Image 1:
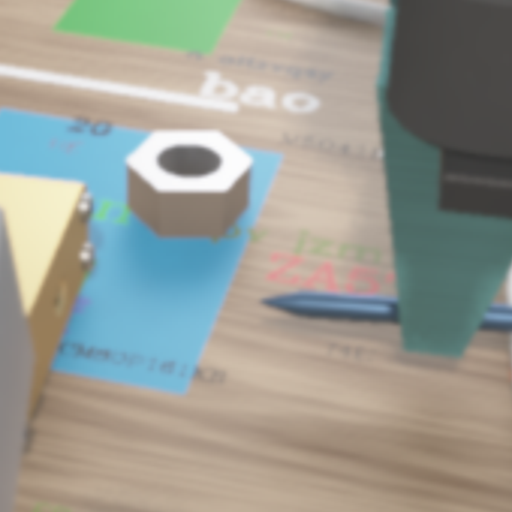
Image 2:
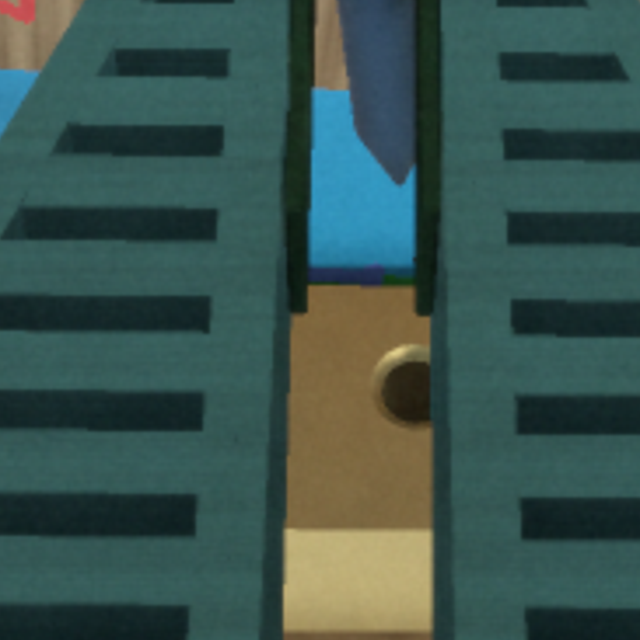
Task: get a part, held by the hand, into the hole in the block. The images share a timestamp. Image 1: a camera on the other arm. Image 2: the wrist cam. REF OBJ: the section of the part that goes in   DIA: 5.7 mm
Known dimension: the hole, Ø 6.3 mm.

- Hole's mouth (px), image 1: (61, 296)
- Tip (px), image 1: (260, 301)
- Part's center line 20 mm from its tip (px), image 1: (357, 308)
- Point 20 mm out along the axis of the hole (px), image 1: (156, 307)
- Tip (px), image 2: (399, 180)
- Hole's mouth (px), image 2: (416, 386)
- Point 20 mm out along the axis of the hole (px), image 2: (422, 280)
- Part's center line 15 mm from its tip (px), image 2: (387, 70)
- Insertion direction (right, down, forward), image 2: [-0.02, 0.59, 0.81]
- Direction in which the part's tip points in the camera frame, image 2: [0.06, 0.59, 0.81]
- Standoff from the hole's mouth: 41.1 mm
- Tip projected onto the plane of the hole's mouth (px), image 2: (390, 416)
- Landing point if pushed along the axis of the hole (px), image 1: (63, 277)
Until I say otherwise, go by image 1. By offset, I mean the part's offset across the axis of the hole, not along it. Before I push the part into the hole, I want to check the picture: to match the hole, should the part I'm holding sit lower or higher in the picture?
lower
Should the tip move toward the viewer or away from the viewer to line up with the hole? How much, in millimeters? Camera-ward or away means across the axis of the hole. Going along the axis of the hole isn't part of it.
0.0 mm
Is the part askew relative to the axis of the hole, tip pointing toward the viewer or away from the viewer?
Toward
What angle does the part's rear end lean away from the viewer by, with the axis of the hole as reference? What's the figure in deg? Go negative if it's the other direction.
+3
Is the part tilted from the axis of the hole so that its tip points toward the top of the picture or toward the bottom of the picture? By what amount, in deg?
3 degrees down
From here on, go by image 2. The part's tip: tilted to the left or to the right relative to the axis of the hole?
Right
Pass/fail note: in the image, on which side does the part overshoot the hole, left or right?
Left
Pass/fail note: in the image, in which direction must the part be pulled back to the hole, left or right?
Right
